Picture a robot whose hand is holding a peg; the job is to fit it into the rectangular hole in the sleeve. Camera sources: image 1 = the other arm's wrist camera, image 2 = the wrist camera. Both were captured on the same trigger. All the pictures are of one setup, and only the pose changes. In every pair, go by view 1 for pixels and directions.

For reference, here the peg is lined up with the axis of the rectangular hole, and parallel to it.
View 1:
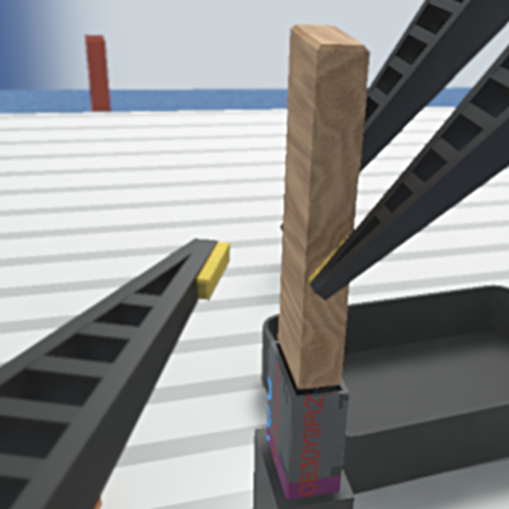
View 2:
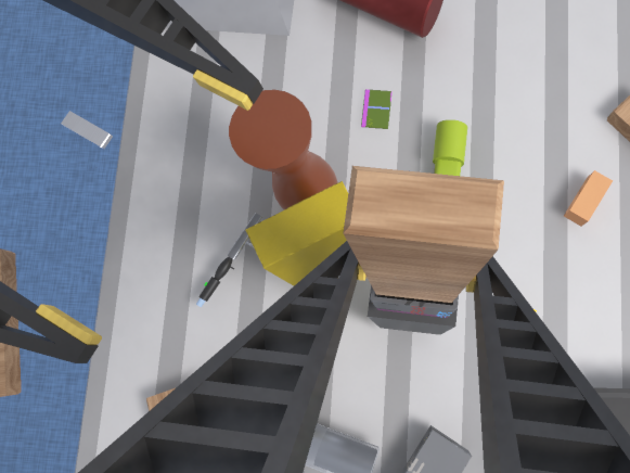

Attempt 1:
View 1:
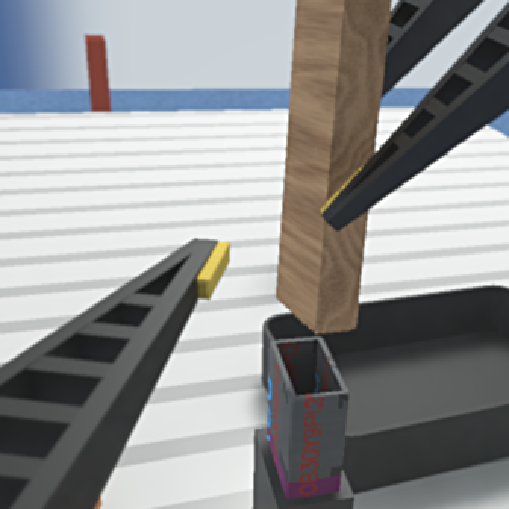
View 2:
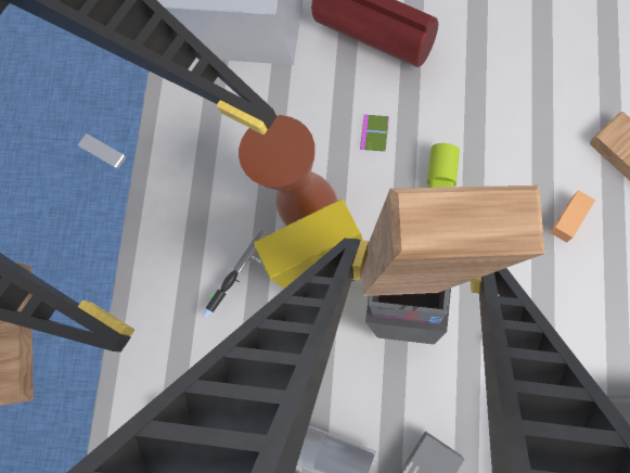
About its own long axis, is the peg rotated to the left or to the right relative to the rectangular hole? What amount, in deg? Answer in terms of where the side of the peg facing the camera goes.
right, 10.0°
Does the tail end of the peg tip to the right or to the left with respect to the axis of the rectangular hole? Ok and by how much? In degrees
right, 1.4°
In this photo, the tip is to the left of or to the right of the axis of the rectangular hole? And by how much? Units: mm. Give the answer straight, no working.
right, 1 mm
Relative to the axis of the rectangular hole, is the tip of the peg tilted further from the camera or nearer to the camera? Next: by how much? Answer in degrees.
nearer, 9.4°
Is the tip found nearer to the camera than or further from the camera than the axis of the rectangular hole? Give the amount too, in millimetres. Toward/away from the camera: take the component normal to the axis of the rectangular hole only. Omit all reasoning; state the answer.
nearer, 4 mm
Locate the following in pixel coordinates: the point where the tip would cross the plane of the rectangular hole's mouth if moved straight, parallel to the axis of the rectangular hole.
x=310, y=373
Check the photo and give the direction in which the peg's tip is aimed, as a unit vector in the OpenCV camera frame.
[-0.10, 0.94, 0.34]
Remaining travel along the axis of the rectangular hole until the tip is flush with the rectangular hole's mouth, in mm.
19 mm
